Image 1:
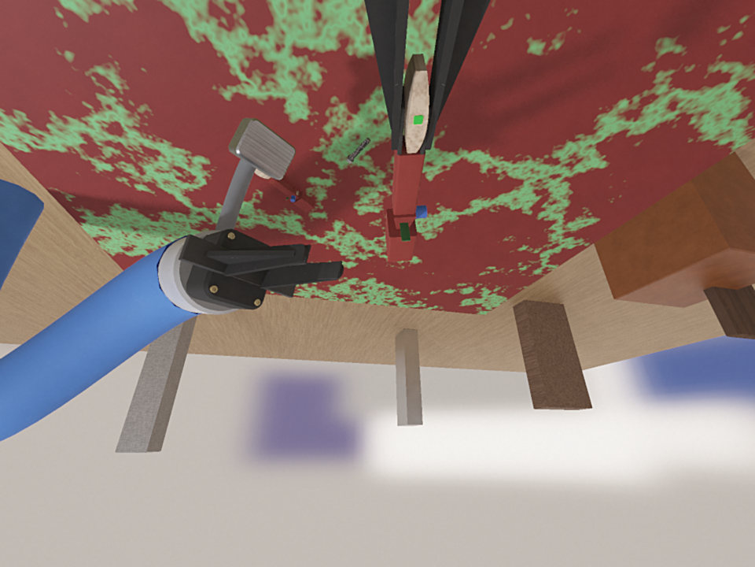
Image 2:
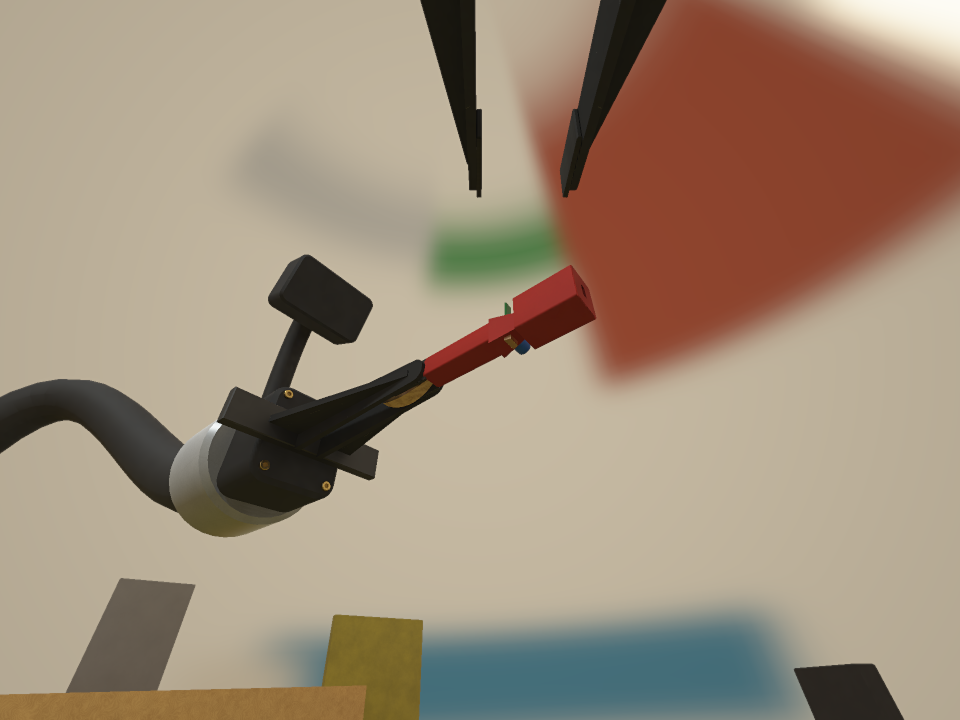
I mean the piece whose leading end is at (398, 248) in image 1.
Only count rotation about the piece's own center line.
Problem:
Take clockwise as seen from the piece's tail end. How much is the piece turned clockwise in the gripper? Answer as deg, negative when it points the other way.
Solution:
-4
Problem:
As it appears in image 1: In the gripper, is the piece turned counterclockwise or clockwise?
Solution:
Counterclockwise
